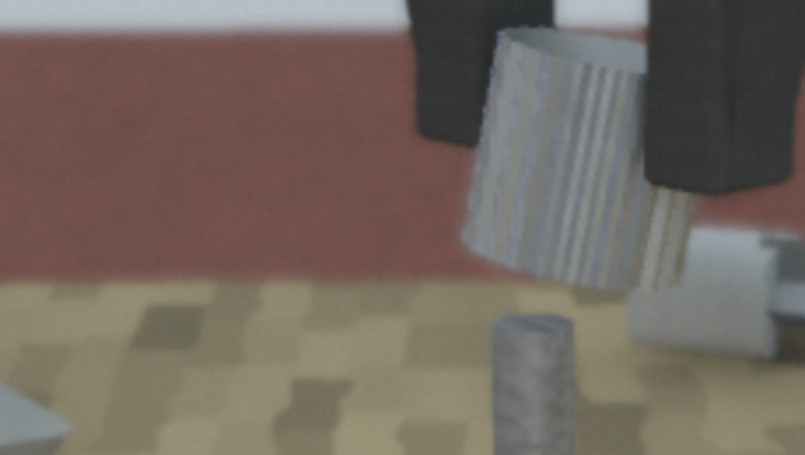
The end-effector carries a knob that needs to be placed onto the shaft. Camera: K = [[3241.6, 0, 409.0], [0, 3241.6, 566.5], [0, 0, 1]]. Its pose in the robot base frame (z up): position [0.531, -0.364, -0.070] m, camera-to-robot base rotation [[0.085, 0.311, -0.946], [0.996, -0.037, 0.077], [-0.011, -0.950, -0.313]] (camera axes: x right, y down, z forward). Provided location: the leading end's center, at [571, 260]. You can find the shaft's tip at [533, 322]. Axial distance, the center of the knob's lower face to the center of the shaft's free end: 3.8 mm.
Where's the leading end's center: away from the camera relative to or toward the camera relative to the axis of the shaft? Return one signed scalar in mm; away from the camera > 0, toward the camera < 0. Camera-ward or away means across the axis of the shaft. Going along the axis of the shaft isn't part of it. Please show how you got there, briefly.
Leading end at [571, 260], shaft at [533, 322]
Gap along the axis ≈ 3.8 mm
Pushed straight on, it lands at [571, 316]
Its miss has a component of 6.3 px away from the camera
Scale that way ≈ 3.65 px/mm
Offset = 6.3 / 3.65 = 1.7 mm
Answer: 1.7
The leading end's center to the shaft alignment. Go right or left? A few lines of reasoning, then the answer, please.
Leading end at [571, 260], shaft at [533, 322]
Gap along the axis ≈ 3.8 mm
Pushed straight on, it lands at [571, 316]
Its miss has a component of 38.0 px right
Scale that way ≈ 15.14 px/mm
Offset = 38.0 / 15.14 = 2.5 mm
Answer: left
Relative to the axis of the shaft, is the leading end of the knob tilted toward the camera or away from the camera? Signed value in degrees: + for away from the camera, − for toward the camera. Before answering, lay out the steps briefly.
If it were straight, the knob would be seen about 77° from end-on
It's seen about 78° from end-on
Its upper end leans 78 - 77 = 1° away from the camera, so its leading end points toward the camera
Answer: -1
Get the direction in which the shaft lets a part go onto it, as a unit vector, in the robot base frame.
[0.00, 0.00, -1.00]
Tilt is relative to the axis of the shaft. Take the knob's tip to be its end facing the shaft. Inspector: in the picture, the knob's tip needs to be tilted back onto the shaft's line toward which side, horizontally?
Right
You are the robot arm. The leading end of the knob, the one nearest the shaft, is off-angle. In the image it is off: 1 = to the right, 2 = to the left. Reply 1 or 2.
2
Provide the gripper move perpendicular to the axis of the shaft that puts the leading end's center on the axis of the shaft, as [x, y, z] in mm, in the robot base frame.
[1.4, -2.7, 0.0]
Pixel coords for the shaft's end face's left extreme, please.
[492, 322]
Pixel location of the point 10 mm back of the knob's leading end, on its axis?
[600, 111]
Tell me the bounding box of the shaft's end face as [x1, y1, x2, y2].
[492, 312, 574, 332]
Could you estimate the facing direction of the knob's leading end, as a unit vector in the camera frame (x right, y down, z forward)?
[-0.17, 0.94, 0.30]
